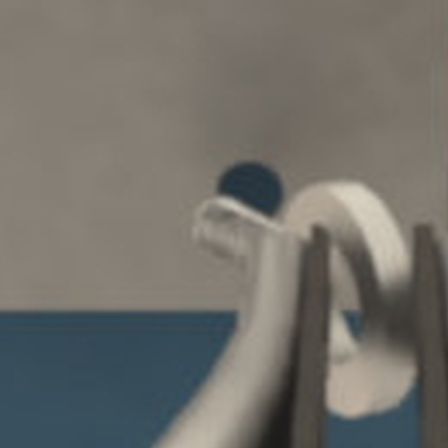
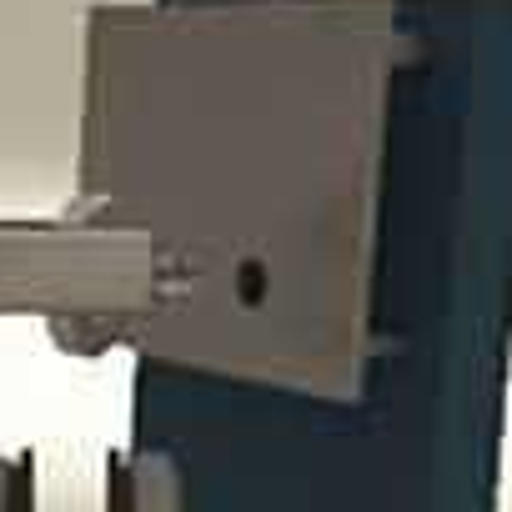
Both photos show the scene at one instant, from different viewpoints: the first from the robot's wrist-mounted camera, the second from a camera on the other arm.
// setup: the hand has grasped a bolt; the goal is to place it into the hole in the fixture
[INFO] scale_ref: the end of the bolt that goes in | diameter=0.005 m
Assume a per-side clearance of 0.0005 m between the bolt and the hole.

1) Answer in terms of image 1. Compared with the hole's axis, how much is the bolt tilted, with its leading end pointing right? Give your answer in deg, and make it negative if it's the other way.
-27.4

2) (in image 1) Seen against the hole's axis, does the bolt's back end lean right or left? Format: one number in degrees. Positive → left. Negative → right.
-27.4

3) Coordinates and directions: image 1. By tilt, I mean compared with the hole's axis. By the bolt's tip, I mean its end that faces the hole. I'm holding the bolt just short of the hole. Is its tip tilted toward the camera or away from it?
Away from the camera.
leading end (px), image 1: [218, 224]
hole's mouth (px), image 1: [249, 193]
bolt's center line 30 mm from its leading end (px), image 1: [389, 322]
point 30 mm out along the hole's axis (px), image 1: [224, 325]
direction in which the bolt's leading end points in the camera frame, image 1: [-0.48, -0.23, 0.85]
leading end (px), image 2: [182, 280]
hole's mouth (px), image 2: [251, 283]
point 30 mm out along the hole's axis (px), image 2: [35, 284]
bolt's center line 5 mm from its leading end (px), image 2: [164, 279]
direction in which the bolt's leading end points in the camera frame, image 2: [0.45, -0.06, 0.89]
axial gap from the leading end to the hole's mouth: 8.5 mm
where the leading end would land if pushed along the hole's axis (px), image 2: [239, 280]
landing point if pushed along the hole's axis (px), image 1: [225, 192]

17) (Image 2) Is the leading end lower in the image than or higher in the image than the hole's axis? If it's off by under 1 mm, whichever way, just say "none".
none
